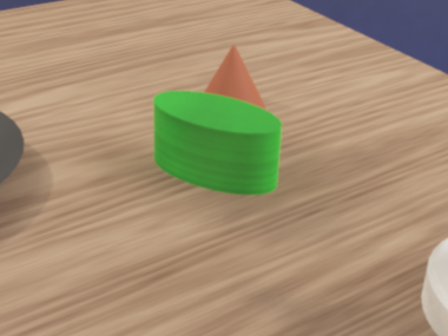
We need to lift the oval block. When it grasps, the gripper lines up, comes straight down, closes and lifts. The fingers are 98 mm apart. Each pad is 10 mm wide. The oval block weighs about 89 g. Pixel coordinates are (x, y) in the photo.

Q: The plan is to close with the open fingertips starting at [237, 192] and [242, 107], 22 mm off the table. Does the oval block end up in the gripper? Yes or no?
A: Yes
